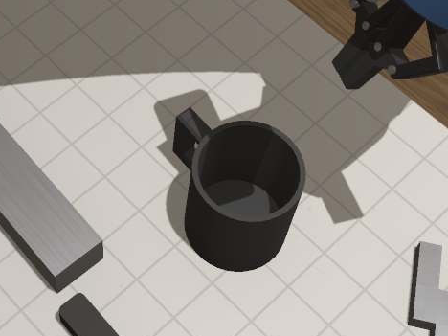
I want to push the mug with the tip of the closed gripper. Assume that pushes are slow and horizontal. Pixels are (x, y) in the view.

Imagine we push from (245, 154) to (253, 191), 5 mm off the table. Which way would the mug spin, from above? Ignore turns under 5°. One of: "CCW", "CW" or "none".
CW
